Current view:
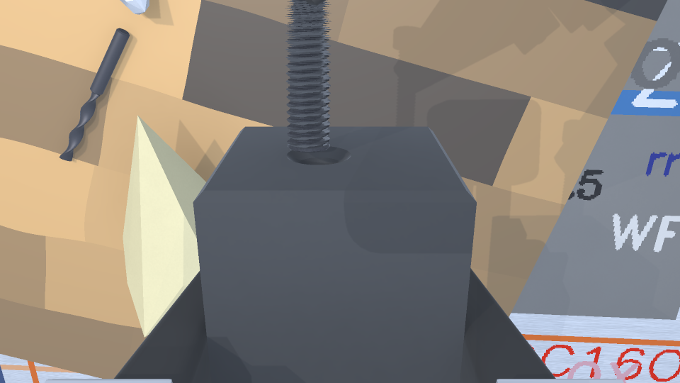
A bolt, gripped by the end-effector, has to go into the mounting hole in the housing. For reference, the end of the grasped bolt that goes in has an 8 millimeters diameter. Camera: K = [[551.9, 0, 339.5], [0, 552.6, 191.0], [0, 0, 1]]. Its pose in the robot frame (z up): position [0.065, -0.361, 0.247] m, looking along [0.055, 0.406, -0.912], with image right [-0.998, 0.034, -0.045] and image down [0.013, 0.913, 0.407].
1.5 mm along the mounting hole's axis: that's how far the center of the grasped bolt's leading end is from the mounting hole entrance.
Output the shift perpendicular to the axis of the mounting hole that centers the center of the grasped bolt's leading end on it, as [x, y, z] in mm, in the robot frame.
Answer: [-1.8, 0.1, -0.4]

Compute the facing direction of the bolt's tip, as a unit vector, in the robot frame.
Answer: [0.05, 1.00, 0.08]

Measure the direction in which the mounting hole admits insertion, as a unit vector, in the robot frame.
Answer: [0.03, 1.00, 0.05]

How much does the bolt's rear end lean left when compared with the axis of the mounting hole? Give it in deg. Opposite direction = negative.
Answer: -1

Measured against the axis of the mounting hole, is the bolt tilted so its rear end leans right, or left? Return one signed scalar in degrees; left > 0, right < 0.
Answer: -1

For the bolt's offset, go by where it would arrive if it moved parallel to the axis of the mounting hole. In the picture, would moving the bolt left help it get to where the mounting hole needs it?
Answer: No

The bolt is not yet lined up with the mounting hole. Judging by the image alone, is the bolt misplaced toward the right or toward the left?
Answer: Toward the left

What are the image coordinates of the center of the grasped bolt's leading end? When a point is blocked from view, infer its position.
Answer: (308, 147)

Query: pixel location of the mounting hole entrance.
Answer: (318, 154)

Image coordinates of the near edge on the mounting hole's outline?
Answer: (319, 161)

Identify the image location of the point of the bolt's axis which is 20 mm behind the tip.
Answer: (308, 34)

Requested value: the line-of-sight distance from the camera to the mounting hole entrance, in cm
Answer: 10.2 cm

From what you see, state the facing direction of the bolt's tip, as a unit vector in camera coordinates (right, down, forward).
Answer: [-0.02, 0.94, 0.33]

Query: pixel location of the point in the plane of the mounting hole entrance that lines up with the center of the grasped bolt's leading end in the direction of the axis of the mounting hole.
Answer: (308, 155)

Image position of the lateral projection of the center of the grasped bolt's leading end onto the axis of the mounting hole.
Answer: (318, 146)
